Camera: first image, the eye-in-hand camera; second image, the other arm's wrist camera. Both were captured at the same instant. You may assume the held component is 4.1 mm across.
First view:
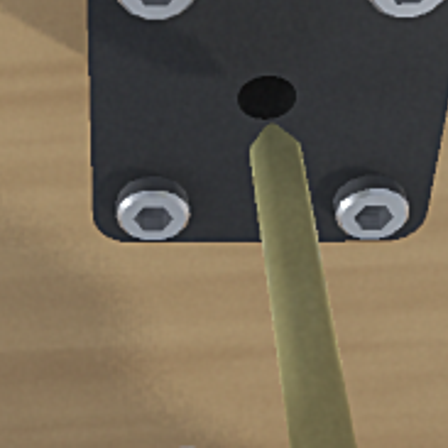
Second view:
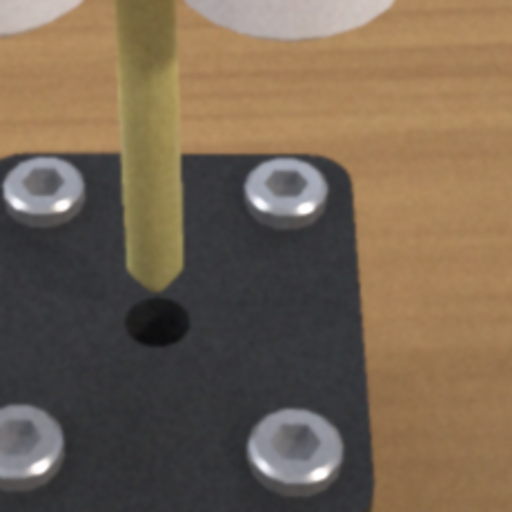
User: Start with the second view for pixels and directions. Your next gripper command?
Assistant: It's lined up and straight, so slide it straight in.
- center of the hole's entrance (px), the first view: [266, 97]
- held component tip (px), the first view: [271, 129]
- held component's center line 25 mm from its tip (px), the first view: [317, 414]
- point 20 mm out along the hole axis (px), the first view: [300, 297]
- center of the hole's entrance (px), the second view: [157, 322]
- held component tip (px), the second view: [155, 285]
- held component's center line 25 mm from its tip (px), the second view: [146, 26]
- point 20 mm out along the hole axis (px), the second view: [151, 130]
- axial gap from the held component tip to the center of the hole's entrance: 3.9 mm
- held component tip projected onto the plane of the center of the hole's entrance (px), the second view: [156, 320]
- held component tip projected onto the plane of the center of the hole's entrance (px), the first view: [266, 96]
